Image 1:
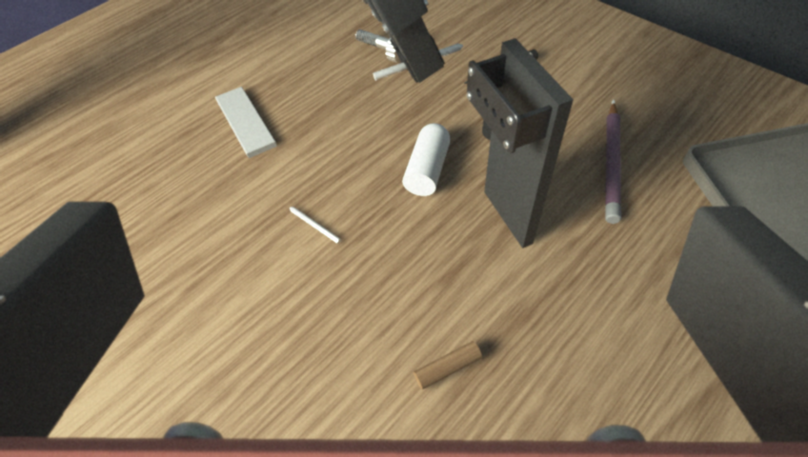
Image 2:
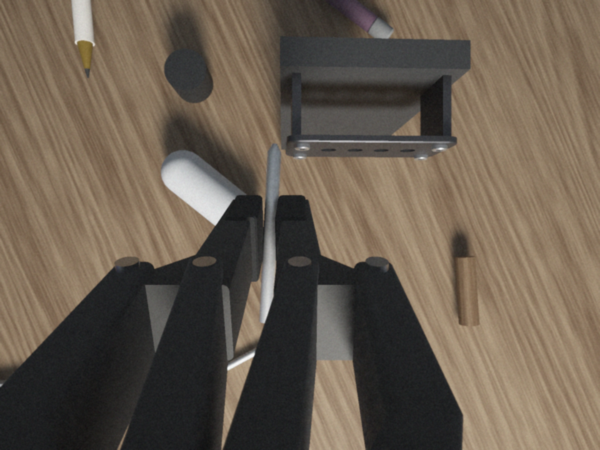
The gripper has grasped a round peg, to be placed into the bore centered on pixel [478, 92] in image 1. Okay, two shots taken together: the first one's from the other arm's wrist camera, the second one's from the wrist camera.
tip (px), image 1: [462, 45]
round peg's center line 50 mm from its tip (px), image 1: [384, 73]
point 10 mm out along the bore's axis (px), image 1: [464, 97]
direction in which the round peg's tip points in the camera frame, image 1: [0.93, -0.36, 0.09]
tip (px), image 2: [274, 143]
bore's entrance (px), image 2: [328, 150]
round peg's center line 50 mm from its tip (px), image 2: [266, 301]
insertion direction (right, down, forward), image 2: [0.00, -1.00, 0.00]
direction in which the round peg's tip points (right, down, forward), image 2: [0.06, -1.00, -0.08]
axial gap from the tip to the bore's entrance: 2 mm
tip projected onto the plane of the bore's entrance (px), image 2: [274, 136]
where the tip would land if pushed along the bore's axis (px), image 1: [466, 44]
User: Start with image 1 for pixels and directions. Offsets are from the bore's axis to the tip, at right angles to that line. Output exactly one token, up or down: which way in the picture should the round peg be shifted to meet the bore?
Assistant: down
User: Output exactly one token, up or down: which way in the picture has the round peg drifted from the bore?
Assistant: up
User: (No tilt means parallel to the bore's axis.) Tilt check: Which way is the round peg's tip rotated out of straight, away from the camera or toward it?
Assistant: The tip is rotated 5° toward the camera.
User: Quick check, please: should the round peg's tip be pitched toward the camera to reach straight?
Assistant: No
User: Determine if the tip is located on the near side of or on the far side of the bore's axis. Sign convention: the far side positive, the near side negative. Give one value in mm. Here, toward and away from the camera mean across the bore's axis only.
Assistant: 0
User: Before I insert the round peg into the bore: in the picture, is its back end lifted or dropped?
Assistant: Dropped
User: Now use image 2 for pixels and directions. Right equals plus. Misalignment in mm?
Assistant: -18 mm
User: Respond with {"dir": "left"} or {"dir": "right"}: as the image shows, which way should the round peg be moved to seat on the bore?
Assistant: {"dir": "right"}
